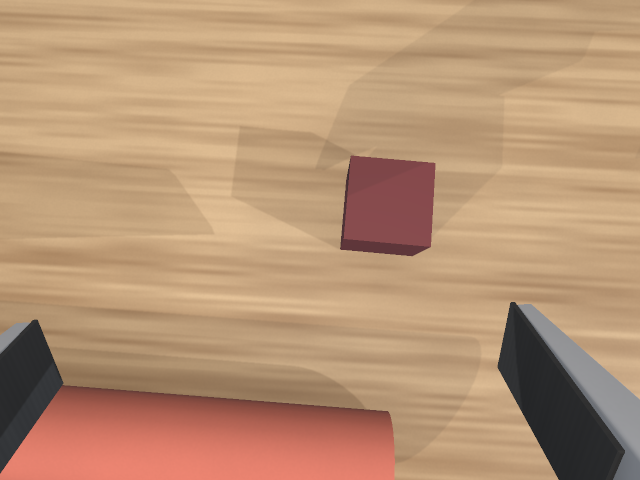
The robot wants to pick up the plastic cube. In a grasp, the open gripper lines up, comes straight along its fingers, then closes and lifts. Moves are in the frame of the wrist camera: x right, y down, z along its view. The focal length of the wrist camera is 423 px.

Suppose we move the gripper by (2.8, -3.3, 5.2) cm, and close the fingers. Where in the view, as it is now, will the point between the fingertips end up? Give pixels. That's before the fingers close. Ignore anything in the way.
(377, 207)

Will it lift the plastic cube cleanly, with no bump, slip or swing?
Yes.

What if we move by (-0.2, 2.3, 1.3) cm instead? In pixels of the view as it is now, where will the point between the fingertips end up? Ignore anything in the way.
(272, 424)

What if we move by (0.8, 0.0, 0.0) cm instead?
(316, 343)

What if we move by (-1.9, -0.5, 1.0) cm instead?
(200, 312)

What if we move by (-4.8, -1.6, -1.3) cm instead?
(10, 276)

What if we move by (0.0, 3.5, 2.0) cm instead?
(285, 458)

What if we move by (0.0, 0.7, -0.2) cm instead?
(276, 378)

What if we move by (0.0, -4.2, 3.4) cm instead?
(288, 174)

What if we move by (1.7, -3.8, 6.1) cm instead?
(342, 197)
